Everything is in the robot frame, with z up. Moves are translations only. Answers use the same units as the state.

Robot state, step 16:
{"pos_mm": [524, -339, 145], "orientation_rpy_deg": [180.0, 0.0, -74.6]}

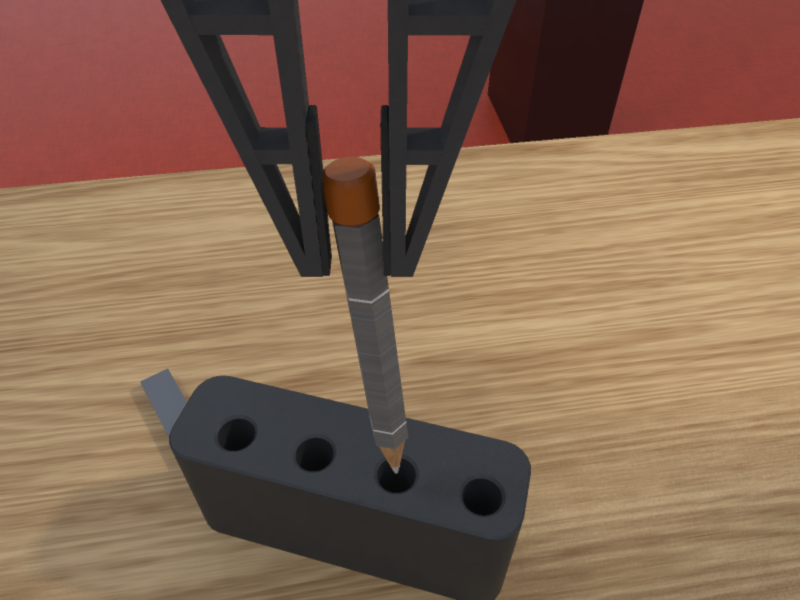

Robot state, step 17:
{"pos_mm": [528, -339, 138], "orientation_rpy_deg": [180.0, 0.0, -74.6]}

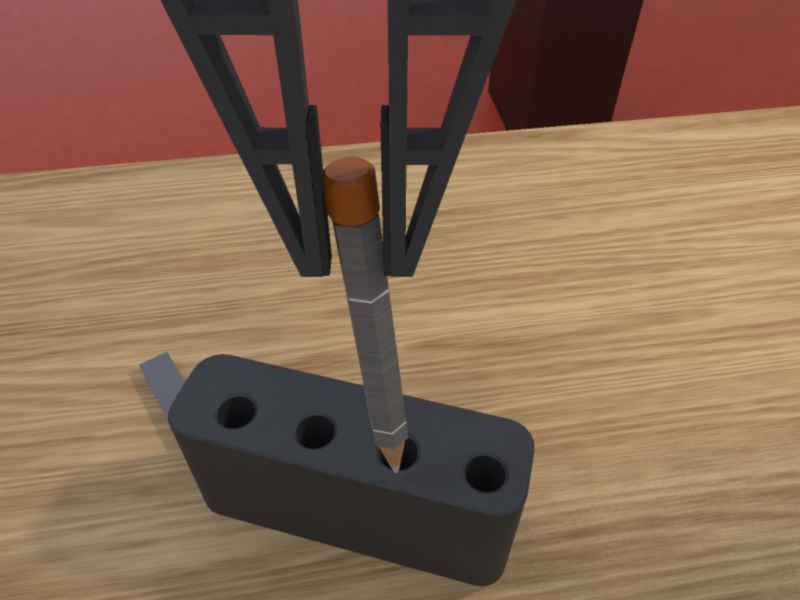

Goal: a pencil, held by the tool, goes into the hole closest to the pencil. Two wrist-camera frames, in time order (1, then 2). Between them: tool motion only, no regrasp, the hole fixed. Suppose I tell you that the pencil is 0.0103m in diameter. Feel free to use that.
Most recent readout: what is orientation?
[180.0, 0.0, -74.6]
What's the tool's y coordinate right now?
-339
